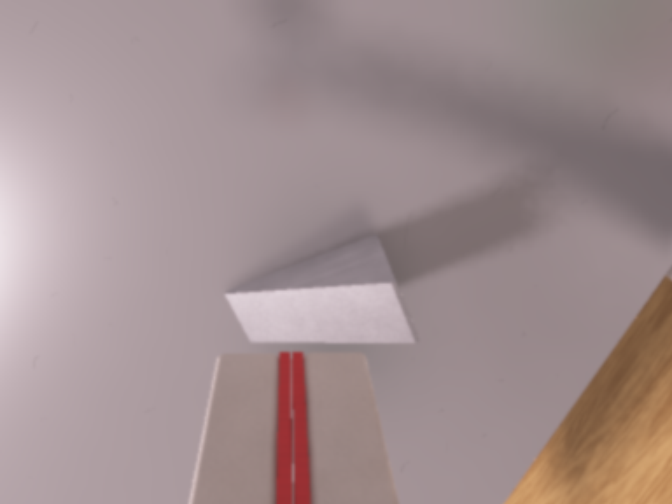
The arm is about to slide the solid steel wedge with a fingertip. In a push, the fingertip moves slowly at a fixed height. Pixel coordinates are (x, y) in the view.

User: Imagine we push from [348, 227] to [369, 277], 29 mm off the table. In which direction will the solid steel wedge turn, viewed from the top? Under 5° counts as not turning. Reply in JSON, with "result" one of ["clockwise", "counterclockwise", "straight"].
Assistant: {"result": "clockwise"}
